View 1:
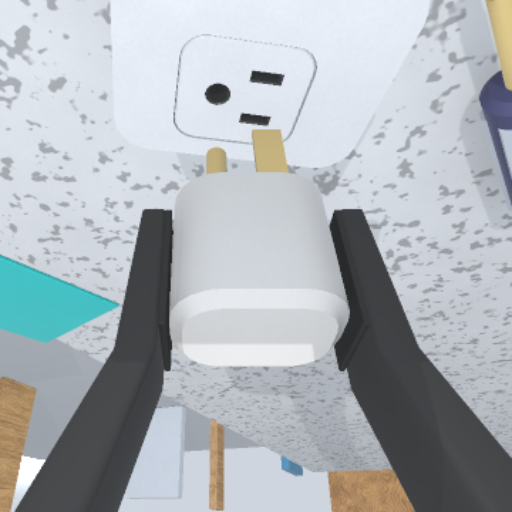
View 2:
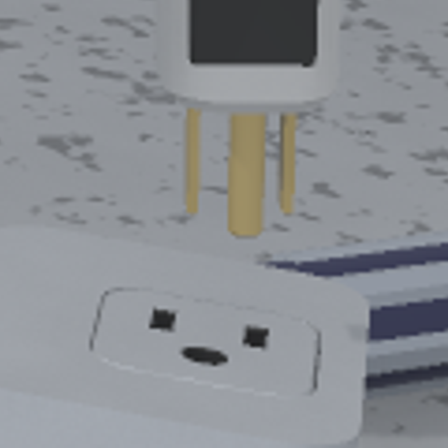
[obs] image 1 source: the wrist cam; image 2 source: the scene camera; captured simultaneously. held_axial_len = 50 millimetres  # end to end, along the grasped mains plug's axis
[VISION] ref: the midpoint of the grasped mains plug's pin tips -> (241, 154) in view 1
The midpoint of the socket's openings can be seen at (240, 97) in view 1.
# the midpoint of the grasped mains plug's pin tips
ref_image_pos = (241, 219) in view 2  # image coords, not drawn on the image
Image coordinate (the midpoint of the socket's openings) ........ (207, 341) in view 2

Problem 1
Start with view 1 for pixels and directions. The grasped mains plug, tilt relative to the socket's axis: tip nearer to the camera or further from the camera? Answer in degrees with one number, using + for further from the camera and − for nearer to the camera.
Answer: +7.3

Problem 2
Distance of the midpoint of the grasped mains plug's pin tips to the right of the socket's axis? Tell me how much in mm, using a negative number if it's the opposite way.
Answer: 0

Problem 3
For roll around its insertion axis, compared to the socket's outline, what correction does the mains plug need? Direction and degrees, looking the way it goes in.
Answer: Clockwise 7.5°

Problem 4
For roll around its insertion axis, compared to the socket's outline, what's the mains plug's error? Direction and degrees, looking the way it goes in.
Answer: Counterclockwise 7.5°

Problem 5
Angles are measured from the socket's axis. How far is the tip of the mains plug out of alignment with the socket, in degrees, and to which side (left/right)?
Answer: 2.2 degrees, left

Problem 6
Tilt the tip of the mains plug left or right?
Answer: Right

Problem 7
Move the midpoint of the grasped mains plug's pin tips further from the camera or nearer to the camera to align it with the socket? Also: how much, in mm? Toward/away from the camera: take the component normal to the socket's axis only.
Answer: nearer, 2 mm
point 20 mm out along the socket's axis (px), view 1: (242, 154)
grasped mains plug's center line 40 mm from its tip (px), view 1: (253, 292)
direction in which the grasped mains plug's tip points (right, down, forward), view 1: [0.00, -0.78, 0.63]
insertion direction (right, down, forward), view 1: [0.03, -0.85, 0.52]
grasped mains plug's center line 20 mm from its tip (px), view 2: (245, 77)
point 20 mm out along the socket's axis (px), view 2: (230, 204)
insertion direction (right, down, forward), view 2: [-0.10, 0.96, 0.28]
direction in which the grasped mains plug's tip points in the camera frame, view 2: [0.02, 0.97, 0.24]
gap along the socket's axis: 18 mm
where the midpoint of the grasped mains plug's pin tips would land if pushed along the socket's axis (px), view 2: (220, 343)
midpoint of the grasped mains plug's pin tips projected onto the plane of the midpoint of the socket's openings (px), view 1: (239, 103)

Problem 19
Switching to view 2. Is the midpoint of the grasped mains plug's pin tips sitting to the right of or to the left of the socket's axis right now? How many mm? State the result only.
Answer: right, 2 mm

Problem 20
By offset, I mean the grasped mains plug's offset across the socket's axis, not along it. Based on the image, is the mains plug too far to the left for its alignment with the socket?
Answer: No
